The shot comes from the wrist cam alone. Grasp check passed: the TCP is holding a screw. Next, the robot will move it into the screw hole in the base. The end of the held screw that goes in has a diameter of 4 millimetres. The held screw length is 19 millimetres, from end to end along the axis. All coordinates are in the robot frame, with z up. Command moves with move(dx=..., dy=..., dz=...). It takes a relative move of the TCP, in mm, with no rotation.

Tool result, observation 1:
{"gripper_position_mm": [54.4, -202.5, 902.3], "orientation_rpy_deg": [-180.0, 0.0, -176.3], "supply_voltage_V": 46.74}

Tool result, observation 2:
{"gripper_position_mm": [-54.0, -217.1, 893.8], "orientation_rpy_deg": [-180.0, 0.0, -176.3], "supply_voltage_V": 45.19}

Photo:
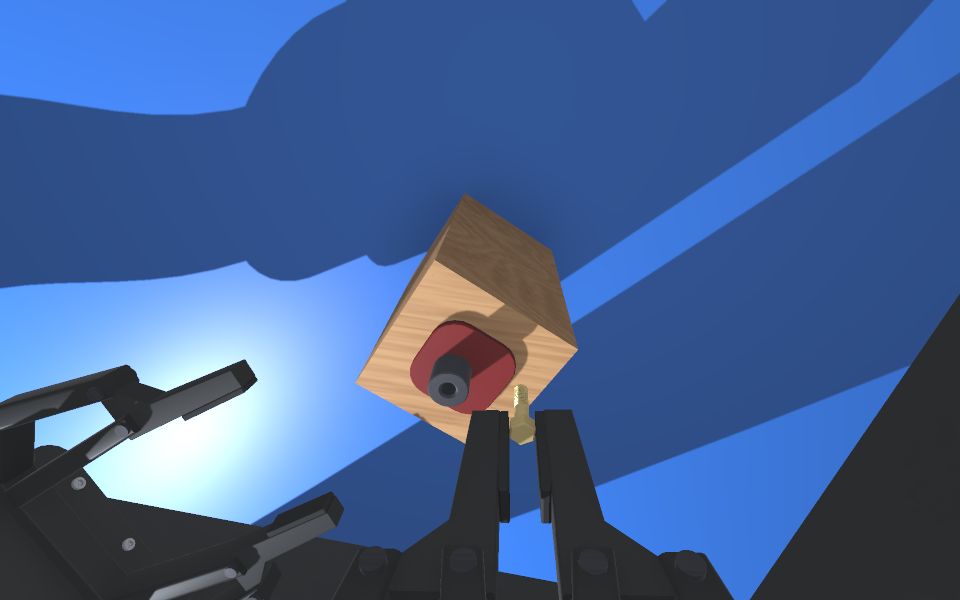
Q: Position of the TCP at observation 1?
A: [54.4, -202.5, 902.3]
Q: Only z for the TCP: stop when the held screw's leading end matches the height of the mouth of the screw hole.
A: move(dx=0.0, dy=0.0, dz=-16.3)
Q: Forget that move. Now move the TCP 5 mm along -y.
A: move(dx=0.0, dy=-5.0, dz=0.0)
